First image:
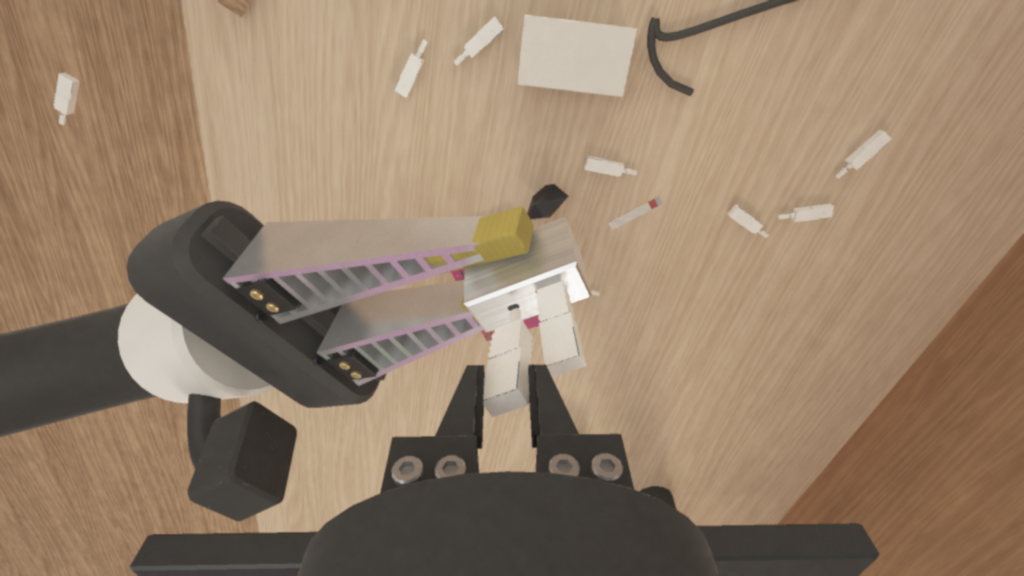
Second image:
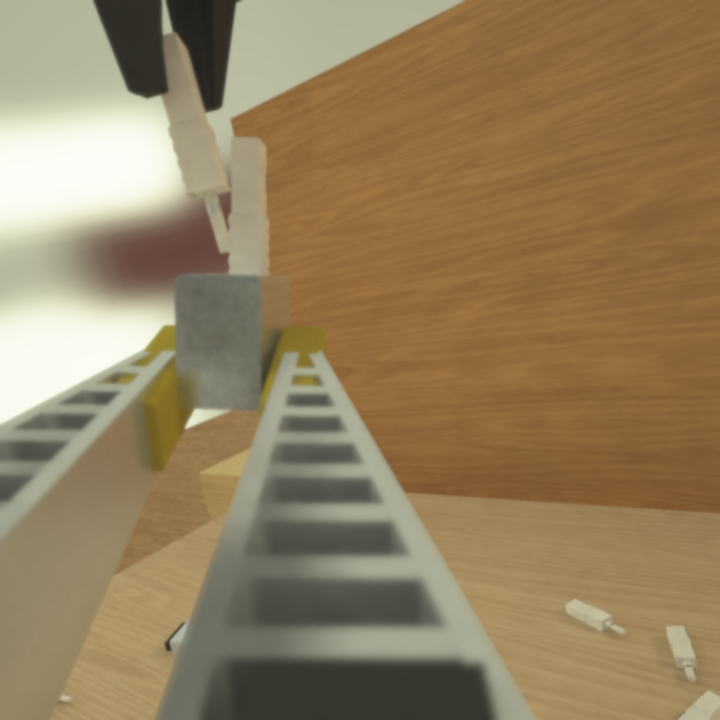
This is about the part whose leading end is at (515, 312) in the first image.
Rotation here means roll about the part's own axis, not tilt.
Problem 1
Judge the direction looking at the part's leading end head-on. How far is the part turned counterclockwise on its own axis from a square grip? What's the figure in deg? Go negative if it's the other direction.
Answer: -28

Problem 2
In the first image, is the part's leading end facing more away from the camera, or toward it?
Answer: away
